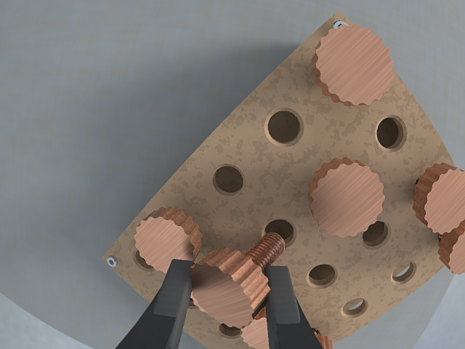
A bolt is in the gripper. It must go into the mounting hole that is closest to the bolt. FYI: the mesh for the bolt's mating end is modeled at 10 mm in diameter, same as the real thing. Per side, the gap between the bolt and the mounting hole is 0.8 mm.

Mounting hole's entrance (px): (279, 234)
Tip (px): (274, 242)
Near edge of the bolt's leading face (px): (274, 232)
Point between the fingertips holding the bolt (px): (229, 272)
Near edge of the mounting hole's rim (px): (279, 220)
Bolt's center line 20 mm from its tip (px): (246, 271)
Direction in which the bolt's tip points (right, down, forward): [0.58, -0.26, 0.77]
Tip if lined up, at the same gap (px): (279, 236)
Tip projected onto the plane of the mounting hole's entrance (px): (274, 240)
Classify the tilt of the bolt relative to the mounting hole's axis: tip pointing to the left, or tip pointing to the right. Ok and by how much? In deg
26 degrees right
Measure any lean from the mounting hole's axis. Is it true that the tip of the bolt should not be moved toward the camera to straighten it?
Yes
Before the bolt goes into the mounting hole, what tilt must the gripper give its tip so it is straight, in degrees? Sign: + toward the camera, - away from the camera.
-2°
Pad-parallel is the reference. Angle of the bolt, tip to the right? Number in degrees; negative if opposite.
+33
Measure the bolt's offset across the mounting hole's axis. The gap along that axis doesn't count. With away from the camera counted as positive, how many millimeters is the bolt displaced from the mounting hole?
2.7 mm
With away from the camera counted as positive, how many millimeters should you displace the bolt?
-2.7 mm
